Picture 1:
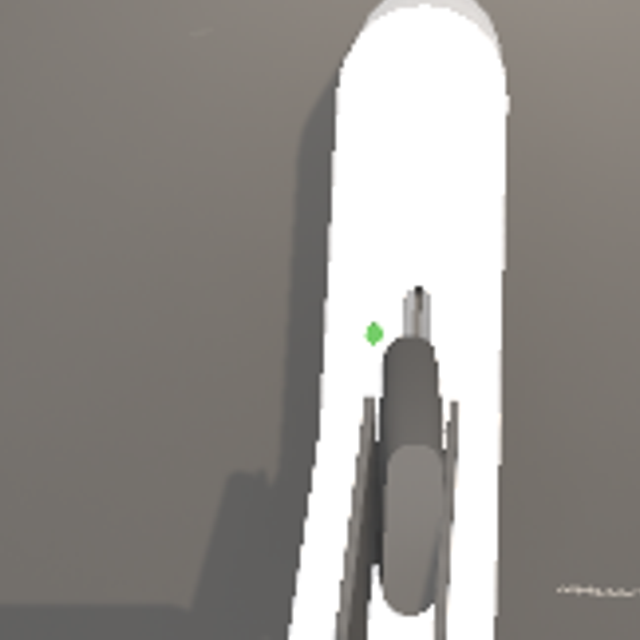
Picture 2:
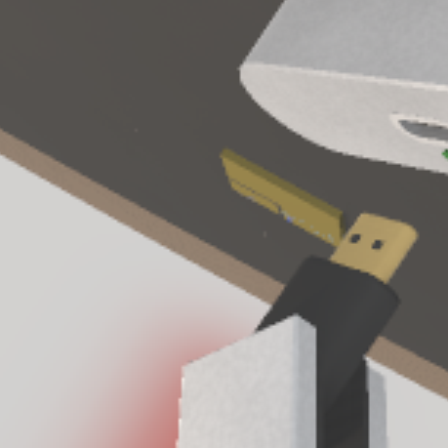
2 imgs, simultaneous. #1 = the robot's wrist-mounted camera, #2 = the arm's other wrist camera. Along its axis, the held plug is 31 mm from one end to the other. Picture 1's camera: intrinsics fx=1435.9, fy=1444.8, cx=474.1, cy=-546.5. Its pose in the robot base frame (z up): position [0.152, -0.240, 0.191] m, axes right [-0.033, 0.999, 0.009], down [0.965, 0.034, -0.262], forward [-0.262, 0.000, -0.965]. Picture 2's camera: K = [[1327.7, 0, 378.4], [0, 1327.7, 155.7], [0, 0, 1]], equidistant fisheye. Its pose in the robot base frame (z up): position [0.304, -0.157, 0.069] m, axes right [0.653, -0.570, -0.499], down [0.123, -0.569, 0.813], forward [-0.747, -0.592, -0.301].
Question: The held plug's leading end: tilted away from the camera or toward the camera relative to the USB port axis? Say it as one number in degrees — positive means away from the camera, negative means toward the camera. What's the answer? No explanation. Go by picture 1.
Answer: +1.2

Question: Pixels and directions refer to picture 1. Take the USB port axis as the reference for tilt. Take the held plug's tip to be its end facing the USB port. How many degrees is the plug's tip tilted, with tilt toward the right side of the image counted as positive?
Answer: -2.9°

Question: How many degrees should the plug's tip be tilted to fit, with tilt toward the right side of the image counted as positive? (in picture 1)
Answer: 2.9°

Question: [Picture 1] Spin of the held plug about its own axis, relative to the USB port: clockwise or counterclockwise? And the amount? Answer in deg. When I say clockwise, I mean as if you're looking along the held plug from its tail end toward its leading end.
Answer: 0.0°

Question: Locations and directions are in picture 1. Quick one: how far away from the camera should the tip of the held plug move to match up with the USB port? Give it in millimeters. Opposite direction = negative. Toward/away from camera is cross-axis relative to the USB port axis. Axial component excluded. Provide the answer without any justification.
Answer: -1.5

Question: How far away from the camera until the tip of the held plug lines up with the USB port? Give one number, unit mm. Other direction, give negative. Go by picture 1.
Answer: -1.5

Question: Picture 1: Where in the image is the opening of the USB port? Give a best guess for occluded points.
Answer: (416, 334)

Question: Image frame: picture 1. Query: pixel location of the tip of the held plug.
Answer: (406, 389)

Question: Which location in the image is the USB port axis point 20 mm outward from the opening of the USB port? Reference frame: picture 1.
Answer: (409, 406)

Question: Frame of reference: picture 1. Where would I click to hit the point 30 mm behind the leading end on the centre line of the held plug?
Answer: (412, 524)

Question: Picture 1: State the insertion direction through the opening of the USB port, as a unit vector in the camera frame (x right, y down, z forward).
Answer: [-0.01, 0.26, 0.97]

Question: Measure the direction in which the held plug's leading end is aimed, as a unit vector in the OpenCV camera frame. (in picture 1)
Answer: [-0.06, 0.28, 0.96]

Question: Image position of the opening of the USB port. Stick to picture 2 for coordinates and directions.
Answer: (430, 131)

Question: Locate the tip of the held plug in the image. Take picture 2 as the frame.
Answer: (390, 223)

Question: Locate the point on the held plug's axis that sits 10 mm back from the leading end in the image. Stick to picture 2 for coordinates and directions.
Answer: (337, 300)

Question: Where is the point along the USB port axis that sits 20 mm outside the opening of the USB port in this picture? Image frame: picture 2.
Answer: (335, 287)

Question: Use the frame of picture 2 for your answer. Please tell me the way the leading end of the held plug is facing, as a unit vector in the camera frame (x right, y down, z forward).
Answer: [0.54, -0.78, 0.32]

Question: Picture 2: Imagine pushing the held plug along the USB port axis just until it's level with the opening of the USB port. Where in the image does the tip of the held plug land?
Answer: (442, 135)

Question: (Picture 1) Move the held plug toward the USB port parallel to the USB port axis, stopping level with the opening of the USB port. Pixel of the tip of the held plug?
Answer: (410, 350)
